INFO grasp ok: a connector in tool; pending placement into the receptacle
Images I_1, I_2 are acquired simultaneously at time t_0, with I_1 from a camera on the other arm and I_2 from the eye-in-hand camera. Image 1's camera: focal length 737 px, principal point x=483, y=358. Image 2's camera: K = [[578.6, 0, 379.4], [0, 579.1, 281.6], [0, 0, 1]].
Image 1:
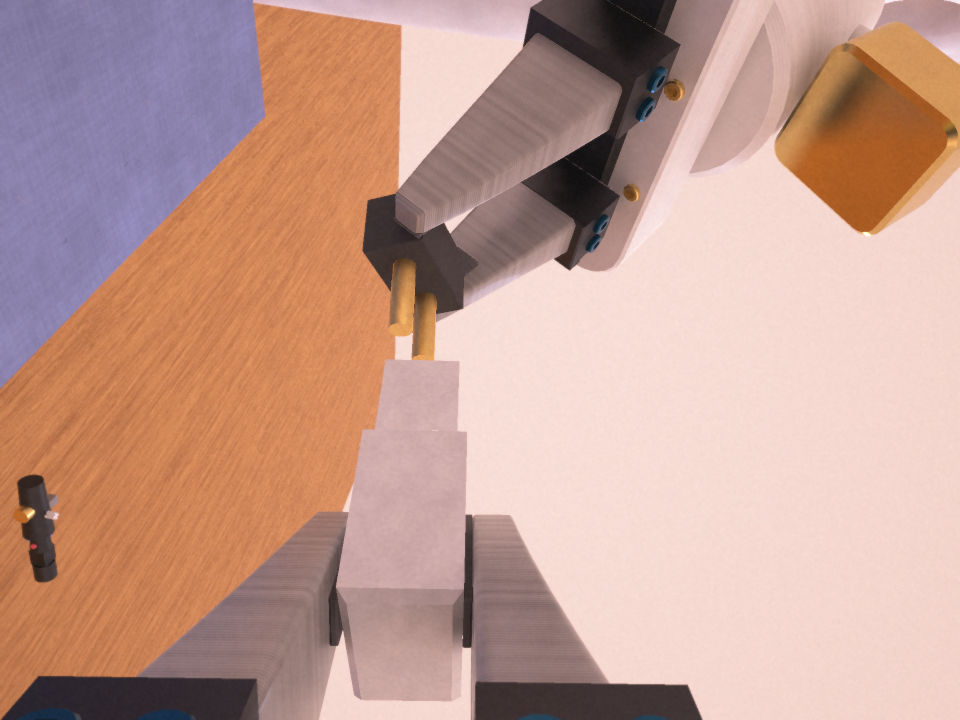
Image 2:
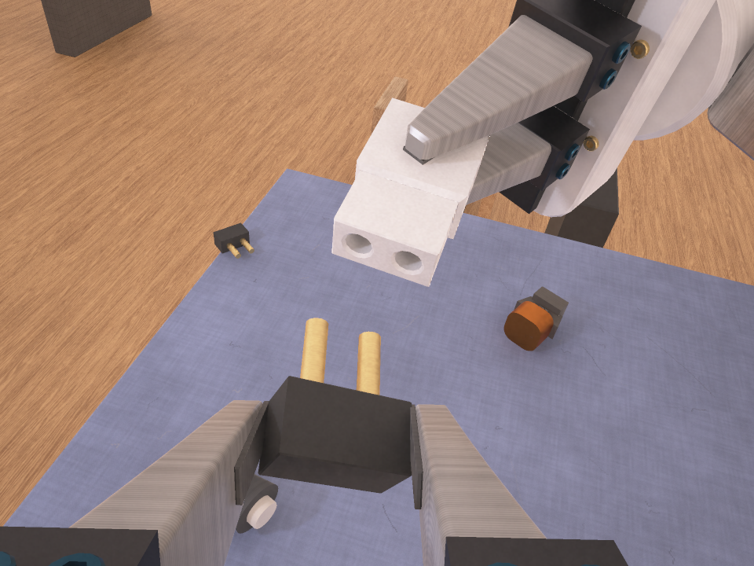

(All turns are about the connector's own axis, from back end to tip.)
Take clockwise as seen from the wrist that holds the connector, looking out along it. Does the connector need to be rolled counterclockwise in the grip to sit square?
Yes
